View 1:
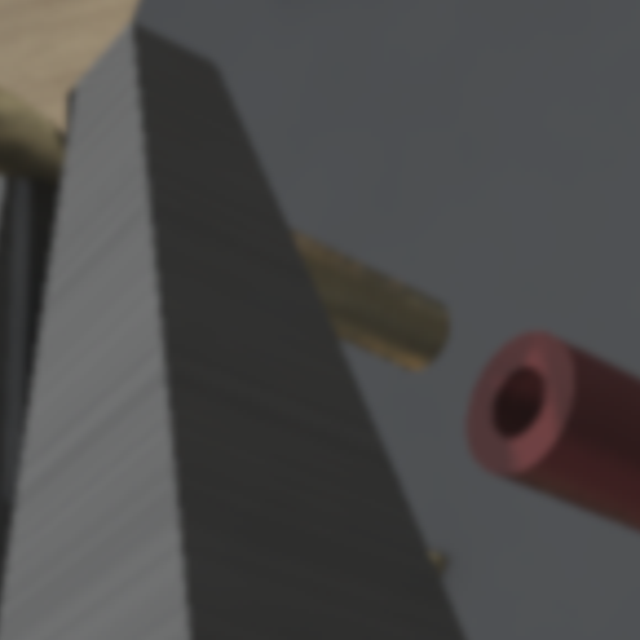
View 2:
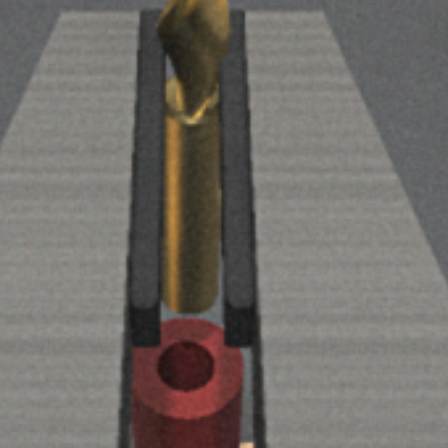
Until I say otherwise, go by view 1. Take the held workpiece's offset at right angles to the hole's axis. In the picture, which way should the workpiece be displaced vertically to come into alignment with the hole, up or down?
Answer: Down
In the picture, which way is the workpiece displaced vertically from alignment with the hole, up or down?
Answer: Up
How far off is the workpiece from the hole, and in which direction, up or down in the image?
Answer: 2 mm up
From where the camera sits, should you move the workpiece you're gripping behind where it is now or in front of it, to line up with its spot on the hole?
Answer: In front
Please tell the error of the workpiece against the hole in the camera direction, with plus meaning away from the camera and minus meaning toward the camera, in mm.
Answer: +2 mm
